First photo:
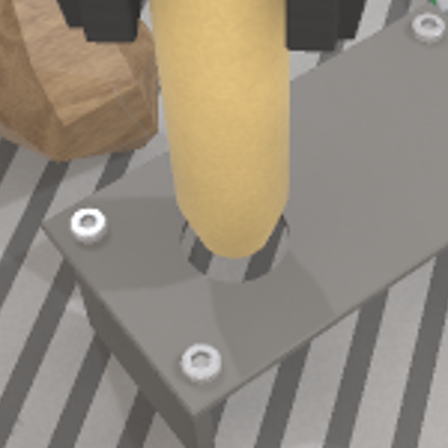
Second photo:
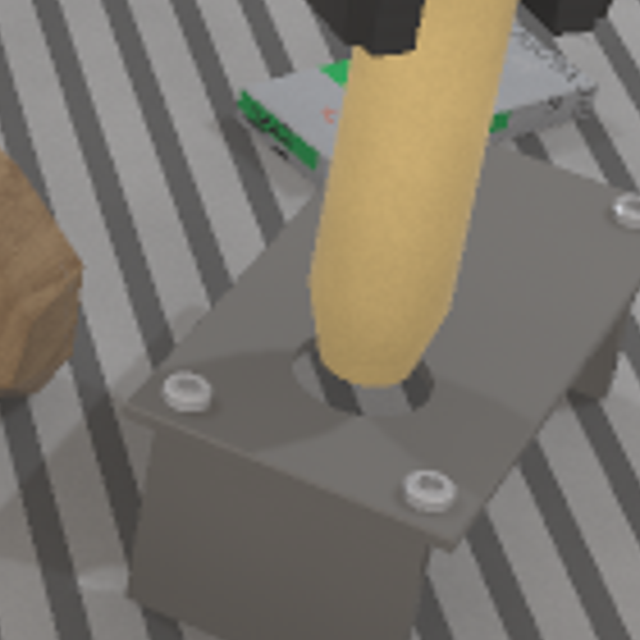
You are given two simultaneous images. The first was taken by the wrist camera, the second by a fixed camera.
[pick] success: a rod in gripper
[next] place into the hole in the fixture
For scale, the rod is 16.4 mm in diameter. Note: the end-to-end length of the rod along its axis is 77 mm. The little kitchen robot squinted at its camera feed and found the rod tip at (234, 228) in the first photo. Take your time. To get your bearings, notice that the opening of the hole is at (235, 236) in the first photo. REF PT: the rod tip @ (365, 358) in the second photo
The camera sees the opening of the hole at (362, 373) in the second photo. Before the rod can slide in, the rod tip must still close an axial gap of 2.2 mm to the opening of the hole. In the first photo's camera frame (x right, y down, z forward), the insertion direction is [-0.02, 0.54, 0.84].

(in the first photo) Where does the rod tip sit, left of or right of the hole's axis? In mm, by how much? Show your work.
Tip at (234, 228), hole at (235, 236)
Gap along the axis ≈ 2.2 mm
Pushed straight in, it lands at (235, 236)
Its miss has a component of 0.1 px left
Scale that way ≈ 6.53 px/mm
Offset = 0.1 / 6.53 = 0.0 mm
Final answer: 0.0 mm

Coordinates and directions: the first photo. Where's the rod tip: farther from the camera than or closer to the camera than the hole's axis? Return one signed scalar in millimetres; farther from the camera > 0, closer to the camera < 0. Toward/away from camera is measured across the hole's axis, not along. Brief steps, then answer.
The first photo: tip at (234, 228), hole at (235, 236)
The second photo: tip at (365, 358), hole at (362, 373)
Let g be the gap along the axis, d the offset away from the first photo's camera, and s the offset to the right in the first photo
s ≈ 0.0 mm
In the first photo it looks 1.2 mm out along the axis: 0.56 g + 0.83 d = 1.2
In the second photo it looks 1.8 mm out along the axis: 0.82 g + 0.44 d + 0.37 s = 1.8
Solving: g = 2.2 mm, d = -0.1 mm
Final answer: -0.1
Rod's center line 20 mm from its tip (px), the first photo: (229, 144)
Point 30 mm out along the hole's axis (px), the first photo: (228, 107)
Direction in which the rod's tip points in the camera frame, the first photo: [-0.01, 0.54, 0.84]
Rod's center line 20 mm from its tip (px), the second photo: (394, 217)
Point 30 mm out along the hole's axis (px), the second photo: (408, 160)
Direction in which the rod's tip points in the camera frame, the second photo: [-0.07, 0.84, 0.55]
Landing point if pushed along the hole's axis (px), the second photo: (362, 373)

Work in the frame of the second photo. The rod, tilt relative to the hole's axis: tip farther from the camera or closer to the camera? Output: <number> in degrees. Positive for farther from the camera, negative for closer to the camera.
0
